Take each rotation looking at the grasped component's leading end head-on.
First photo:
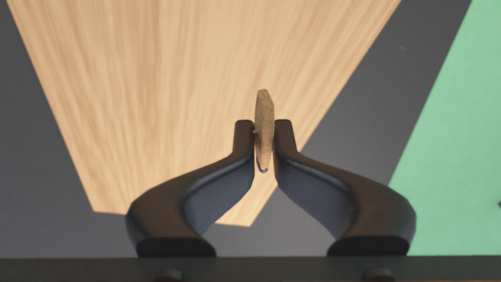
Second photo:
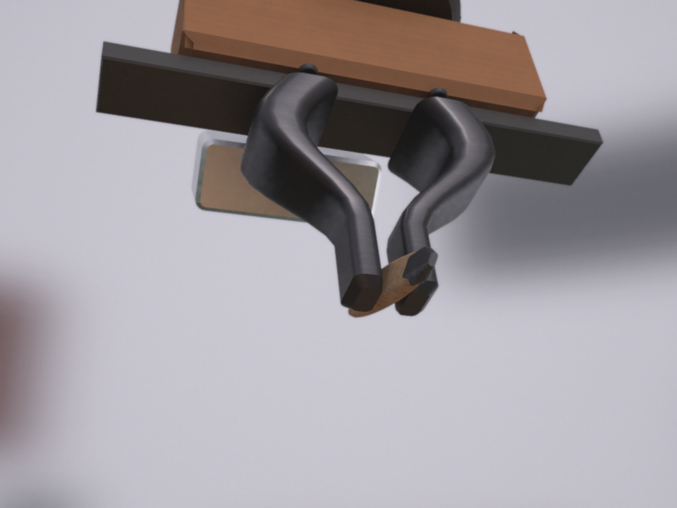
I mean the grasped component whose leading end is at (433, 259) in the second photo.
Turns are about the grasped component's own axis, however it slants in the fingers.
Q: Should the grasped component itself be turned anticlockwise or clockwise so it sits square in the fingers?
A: anticlockwise
